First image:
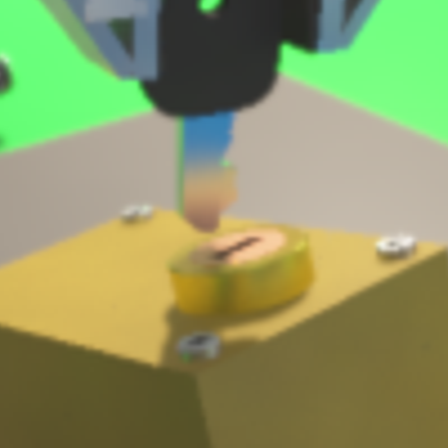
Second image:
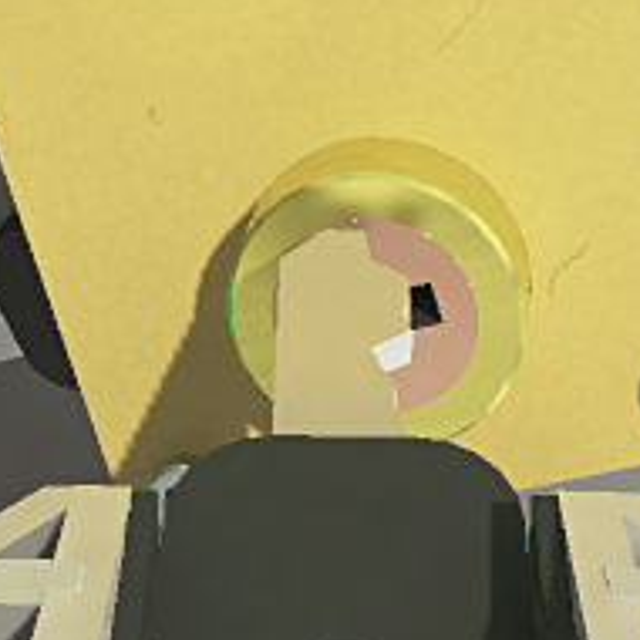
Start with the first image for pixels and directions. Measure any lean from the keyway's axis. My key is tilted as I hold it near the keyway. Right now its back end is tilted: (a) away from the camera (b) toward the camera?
b

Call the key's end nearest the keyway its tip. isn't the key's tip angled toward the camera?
no

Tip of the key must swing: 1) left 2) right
2

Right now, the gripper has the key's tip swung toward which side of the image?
Left

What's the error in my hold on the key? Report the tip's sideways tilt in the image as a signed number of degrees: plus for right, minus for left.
-12°

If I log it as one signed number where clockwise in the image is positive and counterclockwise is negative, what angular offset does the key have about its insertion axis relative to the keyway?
19°

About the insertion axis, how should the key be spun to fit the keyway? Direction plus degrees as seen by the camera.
CCW 19°

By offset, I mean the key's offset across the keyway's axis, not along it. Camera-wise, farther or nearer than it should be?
Farther

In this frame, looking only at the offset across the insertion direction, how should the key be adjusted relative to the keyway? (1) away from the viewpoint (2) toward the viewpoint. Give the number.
2

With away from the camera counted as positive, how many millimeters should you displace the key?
-5 mm

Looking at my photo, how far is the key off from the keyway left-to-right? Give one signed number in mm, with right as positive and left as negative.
-4 mm

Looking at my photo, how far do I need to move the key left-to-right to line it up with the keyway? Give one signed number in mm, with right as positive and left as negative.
+4 mm
